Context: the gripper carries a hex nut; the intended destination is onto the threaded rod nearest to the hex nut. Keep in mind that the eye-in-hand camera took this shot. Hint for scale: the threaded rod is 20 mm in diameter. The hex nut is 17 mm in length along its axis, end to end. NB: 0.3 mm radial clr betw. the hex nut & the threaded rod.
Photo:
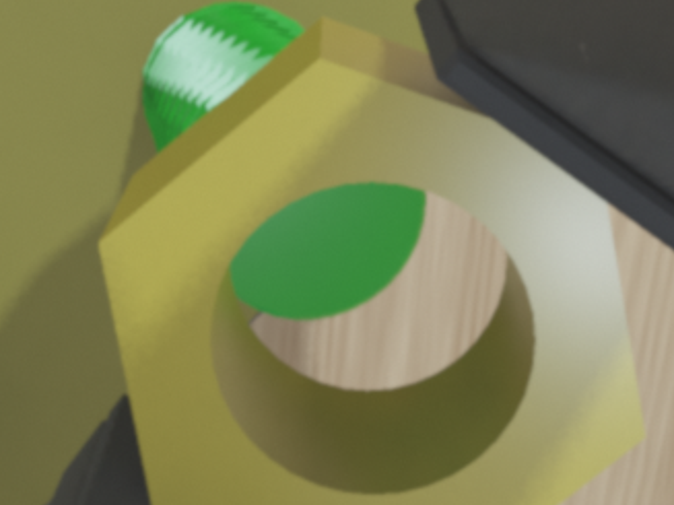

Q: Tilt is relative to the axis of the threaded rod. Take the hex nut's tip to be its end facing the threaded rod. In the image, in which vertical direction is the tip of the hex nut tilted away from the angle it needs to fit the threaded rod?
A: Down
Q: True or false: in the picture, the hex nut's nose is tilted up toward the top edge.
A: False
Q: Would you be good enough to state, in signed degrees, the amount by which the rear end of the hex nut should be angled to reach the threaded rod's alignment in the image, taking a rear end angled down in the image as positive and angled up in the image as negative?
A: +3°
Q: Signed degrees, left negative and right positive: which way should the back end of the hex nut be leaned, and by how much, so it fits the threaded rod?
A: +14°
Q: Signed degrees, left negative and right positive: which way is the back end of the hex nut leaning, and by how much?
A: -14°
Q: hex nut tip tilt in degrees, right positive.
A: 14
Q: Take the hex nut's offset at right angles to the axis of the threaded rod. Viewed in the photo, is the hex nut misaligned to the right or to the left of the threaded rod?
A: Right
